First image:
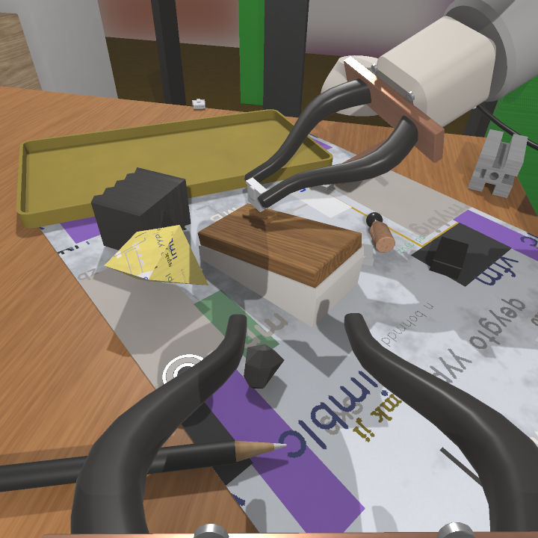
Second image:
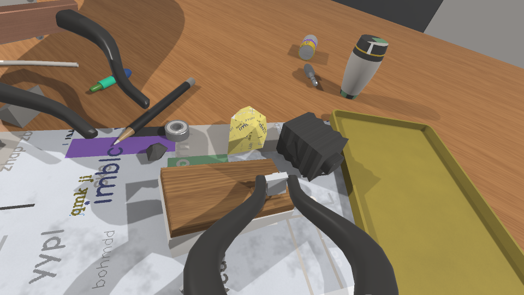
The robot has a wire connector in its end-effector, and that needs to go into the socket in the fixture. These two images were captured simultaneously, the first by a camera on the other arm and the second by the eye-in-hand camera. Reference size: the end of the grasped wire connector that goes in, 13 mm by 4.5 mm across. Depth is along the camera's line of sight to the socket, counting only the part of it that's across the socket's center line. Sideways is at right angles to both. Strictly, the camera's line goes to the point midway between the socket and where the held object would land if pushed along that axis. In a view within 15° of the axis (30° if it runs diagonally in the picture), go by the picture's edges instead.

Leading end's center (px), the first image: (256, 205)
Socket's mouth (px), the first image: (259, 213)
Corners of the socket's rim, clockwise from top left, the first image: (248, 212), (254, 209), (270, 213), (265, 217)
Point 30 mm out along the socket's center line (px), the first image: (252, 166)
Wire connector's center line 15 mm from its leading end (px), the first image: (256, 186)
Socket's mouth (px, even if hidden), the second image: (266, 191)
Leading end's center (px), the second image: (275, 192)
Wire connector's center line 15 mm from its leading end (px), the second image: (276, 177)
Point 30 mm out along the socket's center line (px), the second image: (283, 162)
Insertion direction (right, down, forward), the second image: [-0.32, 0.72, 0.62]
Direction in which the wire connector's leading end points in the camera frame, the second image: [0.02, 0.77, 0.64]
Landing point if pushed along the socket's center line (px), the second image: (274, 194)
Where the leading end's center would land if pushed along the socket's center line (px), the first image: (257, 209)
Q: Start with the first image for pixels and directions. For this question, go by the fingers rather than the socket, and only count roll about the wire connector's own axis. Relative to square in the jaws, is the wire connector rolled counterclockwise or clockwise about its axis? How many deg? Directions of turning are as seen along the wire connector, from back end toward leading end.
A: Counterclockwise, 12°
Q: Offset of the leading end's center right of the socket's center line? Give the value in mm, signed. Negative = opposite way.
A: -0.9
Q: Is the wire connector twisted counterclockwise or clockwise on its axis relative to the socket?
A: Clockwise
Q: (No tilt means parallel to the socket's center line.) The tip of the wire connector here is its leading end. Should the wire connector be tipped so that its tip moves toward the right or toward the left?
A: Its tip should move toward the right.
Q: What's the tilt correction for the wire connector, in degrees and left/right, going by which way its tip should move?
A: 6° right
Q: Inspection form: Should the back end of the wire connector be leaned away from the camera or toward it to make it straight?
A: The back end should be leaned 19° away from the camera.
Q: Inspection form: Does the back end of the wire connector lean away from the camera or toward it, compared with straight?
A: The back end leans 19° toward the camera.
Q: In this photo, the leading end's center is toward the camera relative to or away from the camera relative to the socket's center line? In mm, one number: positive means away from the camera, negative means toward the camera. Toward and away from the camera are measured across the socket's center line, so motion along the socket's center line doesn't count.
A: +5.8
